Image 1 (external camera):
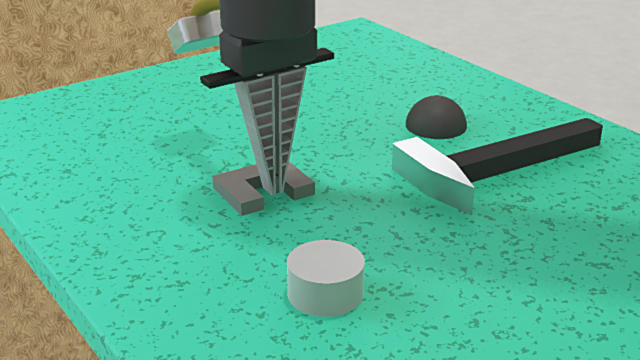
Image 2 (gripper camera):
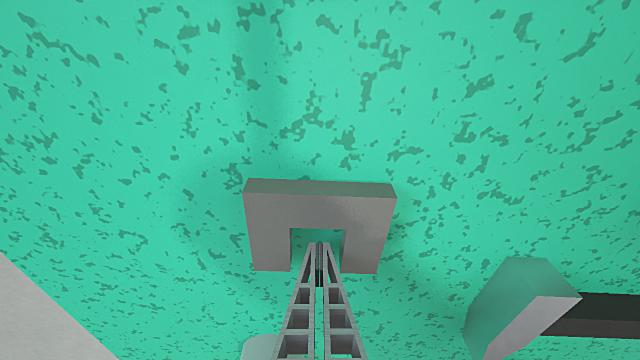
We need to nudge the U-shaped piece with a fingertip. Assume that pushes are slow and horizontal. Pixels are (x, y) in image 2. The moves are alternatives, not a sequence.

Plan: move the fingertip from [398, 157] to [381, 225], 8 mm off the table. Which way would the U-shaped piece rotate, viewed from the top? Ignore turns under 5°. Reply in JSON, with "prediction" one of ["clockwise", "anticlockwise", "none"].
{"prediction": "clockwise"}

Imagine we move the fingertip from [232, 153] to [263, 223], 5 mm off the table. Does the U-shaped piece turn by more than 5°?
Yes

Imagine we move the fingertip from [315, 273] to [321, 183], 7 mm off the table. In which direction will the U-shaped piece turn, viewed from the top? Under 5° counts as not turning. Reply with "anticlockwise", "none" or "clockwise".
none

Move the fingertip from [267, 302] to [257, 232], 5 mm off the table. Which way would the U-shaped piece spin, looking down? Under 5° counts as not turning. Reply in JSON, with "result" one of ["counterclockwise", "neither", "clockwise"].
{"result": "clockwise"}

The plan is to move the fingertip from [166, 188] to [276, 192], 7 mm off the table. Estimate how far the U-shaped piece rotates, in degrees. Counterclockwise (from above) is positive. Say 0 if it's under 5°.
-10

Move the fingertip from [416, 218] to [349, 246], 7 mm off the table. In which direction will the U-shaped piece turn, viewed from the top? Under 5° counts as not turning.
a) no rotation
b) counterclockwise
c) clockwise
c
